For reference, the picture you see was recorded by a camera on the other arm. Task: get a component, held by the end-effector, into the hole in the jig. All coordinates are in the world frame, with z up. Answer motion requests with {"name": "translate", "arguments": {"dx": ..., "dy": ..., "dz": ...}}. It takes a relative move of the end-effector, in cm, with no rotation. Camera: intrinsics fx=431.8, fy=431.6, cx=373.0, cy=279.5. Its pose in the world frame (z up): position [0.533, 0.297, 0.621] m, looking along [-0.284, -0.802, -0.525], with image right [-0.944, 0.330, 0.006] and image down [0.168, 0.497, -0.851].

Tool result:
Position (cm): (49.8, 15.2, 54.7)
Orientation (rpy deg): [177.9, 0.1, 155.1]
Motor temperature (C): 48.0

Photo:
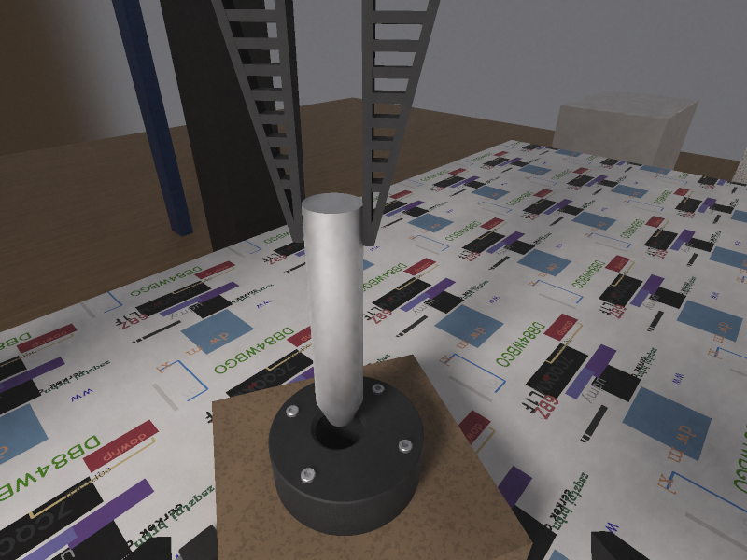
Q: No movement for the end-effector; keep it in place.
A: {"name": "translate", "arguments": {"dx": 0.0, "dy": 0.0, "dz": 0.0}}
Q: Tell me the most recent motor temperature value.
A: 48.0 C
